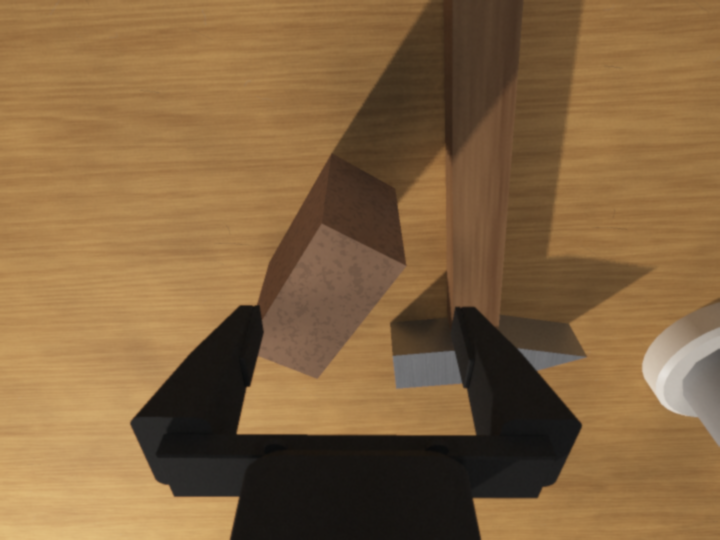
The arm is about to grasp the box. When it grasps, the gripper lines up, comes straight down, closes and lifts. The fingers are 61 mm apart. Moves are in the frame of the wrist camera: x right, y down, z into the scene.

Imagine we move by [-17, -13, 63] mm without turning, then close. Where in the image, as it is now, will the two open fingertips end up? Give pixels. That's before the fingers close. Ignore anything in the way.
[254, 276] and [387, 277]

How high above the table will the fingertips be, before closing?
44 mm

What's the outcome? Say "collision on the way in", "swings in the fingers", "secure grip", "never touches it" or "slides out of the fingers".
secure grip
